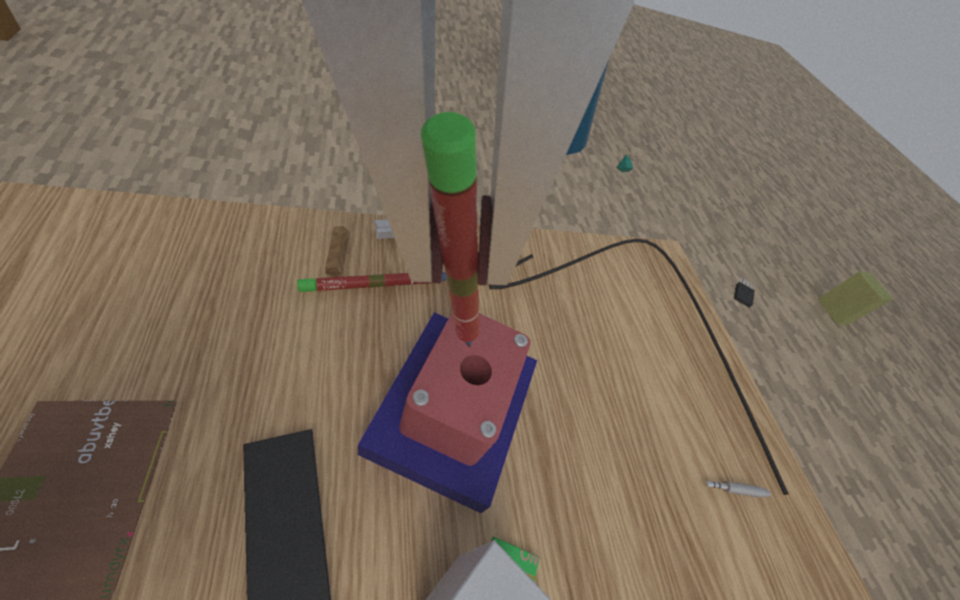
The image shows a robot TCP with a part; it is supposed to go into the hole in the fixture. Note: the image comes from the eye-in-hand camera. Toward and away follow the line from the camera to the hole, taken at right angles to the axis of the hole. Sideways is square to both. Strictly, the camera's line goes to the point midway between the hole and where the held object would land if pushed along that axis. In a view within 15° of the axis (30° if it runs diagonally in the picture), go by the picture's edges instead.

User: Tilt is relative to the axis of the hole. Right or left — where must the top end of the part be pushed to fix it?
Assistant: It must be pushed to the right.

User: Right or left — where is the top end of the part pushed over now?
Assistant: It is pushed over to the left.

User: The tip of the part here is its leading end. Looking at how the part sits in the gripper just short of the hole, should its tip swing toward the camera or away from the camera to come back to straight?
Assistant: Its tip should swing 18° toward the camera.

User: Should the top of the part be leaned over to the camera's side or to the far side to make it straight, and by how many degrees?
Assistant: To the far side, 18 degrees.

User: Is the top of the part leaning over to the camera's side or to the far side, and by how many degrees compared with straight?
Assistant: To the camera's side, 18 degrees.

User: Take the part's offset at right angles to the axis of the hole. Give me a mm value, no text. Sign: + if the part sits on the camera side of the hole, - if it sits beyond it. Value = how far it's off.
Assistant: 12.4

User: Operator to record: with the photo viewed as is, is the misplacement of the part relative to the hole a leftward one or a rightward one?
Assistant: Leftward

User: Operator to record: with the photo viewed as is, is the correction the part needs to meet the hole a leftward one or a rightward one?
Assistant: Rightward
